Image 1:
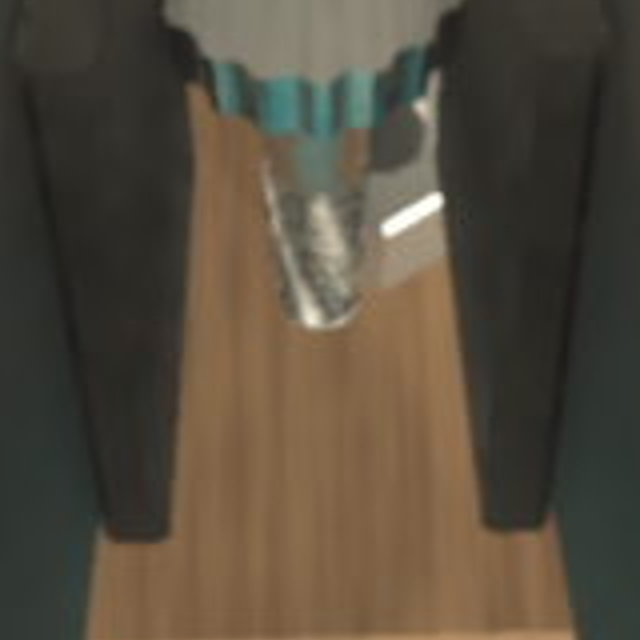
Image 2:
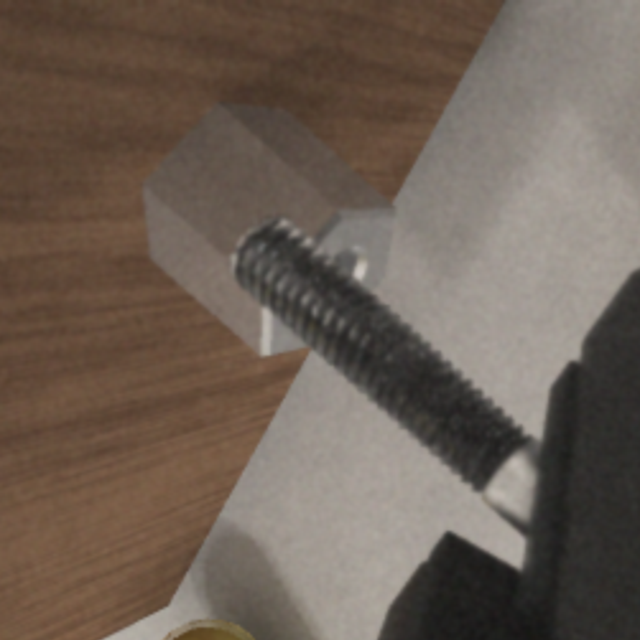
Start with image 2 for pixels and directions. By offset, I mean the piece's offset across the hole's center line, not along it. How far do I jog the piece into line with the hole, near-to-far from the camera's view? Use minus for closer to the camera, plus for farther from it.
+11.2 mm
